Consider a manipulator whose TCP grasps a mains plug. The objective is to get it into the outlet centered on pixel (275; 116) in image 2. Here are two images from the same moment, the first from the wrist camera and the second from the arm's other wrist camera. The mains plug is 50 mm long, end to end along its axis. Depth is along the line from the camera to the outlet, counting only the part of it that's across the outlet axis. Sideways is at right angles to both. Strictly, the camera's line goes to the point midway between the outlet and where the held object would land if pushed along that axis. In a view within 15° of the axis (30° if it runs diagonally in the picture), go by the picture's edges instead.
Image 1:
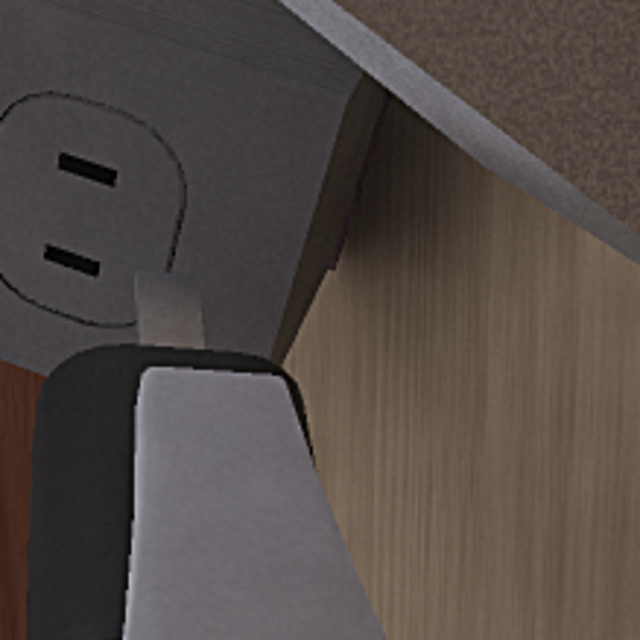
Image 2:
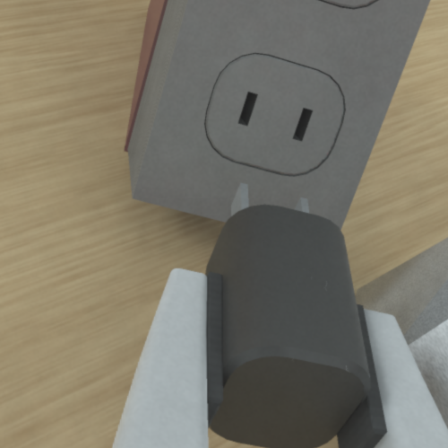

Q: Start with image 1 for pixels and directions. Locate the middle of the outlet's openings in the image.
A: [79, 216]

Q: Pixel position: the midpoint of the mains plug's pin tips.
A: [156, 323]

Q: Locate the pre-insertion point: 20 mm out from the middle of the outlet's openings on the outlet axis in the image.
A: [9, 308]

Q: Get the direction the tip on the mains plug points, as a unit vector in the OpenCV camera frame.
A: [0.03, -0.68, 0.73]

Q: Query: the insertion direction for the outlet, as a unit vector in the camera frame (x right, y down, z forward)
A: [0.40, -0.58, 0.70]

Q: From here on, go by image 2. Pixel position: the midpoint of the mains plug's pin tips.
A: [268, 201]

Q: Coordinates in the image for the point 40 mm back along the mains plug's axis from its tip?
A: [280, 356]

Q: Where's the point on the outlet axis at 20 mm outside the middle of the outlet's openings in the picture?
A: [297, 138]

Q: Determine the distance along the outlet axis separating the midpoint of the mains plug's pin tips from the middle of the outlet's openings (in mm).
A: 14.4 mm

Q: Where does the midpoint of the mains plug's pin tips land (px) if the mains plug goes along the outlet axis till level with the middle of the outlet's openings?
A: [255, 181]

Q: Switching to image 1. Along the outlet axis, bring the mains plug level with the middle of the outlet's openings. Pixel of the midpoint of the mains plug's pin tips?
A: [198, 254]

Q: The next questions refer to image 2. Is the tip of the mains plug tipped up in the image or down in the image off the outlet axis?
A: Up

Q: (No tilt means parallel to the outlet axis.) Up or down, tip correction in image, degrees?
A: Down 21.1°

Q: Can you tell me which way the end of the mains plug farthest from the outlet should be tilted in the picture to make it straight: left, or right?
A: Right

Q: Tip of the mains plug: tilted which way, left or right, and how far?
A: 7.2° to the right

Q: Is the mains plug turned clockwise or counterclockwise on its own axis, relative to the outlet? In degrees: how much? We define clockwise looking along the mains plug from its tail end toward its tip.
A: Counterclockwise, 1.9°

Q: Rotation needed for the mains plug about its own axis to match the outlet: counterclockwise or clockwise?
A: Clockwise

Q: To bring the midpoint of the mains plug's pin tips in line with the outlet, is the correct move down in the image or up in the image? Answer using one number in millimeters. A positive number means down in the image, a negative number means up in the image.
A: -14.2

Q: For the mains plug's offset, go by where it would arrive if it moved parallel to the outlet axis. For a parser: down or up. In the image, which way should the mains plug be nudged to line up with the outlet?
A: up

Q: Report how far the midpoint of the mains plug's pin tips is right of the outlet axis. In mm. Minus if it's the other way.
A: -3.8

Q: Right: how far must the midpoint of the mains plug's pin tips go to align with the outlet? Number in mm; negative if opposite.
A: +3.8

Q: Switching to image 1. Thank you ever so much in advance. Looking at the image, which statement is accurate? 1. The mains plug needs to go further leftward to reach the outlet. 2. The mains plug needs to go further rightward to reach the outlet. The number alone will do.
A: 1
